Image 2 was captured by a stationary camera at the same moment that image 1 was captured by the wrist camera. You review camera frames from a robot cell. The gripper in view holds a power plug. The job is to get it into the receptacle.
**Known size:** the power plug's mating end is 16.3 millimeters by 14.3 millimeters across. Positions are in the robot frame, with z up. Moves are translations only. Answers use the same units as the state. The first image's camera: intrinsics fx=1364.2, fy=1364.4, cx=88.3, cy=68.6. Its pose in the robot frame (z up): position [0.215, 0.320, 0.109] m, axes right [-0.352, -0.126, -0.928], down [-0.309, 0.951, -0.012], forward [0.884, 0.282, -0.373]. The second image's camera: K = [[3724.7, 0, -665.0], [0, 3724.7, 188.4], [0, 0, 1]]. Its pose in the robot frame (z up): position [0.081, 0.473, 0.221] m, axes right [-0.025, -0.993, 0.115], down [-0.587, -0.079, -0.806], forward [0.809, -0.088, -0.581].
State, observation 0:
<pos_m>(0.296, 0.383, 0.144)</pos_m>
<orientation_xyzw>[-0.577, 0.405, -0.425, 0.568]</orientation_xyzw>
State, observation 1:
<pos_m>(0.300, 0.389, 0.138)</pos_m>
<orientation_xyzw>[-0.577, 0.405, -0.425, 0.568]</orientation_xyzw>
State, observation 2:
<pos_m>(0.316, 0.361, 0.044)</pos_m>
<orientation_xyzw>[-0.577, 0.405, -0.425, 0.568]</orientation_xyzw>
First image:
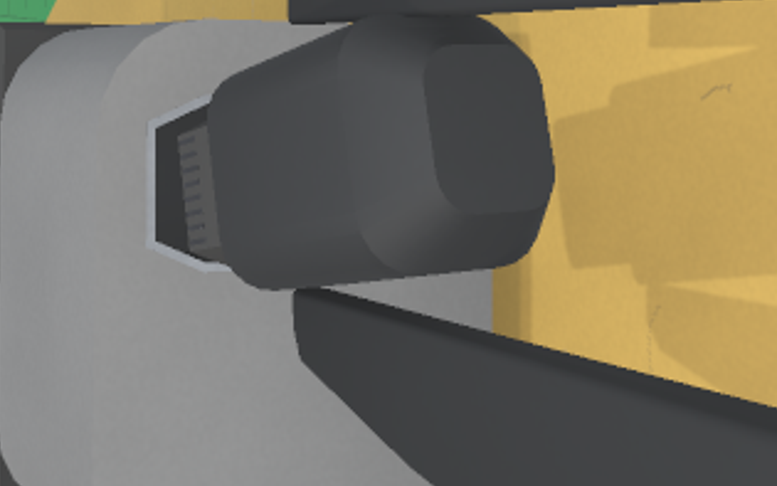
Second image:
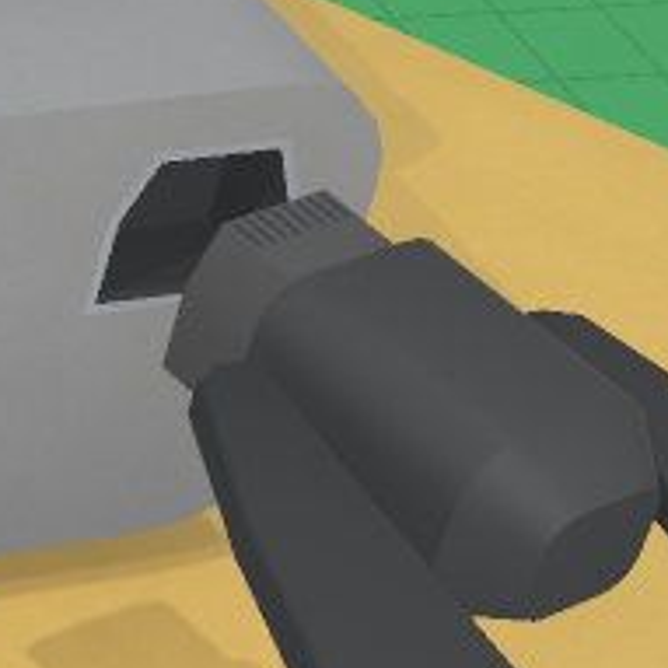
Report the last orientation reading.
[-0.577, 0.405, -0.425, 0.568]
